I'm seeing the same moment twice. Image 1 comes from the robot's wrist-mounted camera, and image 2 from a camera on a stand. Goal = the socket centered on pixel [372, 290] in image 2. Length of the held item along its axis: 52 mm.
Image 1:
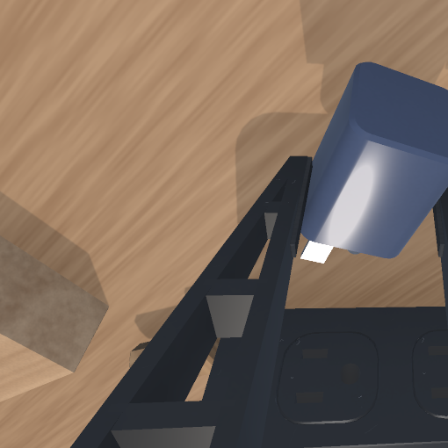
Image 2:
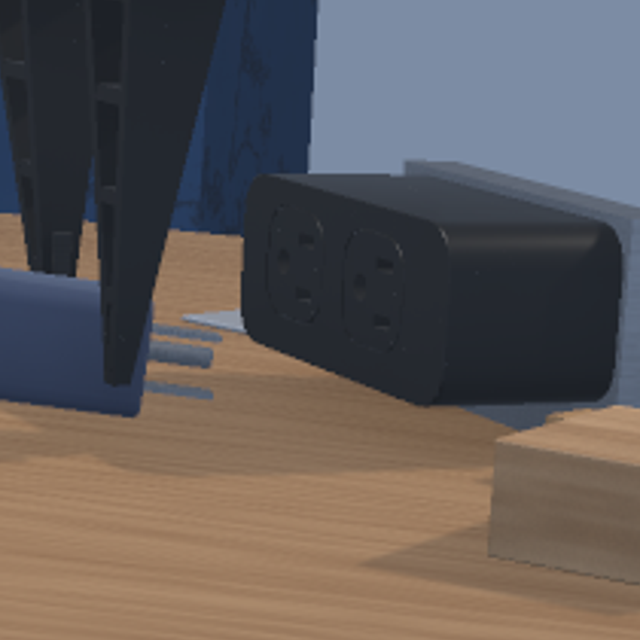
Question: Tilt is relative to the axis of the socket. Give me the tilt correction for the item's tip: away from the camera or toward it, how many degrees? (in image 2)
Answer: Away from the camera, 19°
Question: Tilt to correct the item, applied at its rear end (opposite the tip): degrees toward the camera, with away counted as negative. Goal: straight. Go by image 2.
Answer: 19°
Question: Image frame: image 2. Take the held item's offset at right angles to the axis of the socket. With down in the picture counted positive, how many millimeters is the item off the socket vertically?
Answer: 15.4 mm
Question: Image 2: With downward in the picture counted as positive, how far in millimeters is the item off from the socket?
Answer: +15.4 mm
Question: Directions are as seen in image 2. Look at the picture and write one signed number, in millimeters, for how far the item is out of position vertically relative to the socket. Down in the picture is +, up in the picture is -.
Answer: +15.4 mm
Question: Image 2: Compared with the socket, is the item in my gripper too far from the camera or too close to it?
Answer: It's too far from the camera.
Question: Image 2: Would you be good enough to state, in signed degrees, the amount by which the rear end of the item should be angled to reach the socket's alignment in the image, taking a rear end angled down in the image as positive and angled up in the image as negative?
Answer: +9°
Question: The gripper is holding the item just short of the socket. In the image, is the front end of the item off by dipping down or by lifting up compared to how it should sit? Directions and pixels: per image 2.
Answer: down
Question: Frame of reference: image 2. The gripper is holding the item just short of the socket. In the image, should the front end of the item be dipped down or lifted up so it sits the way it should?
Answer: up
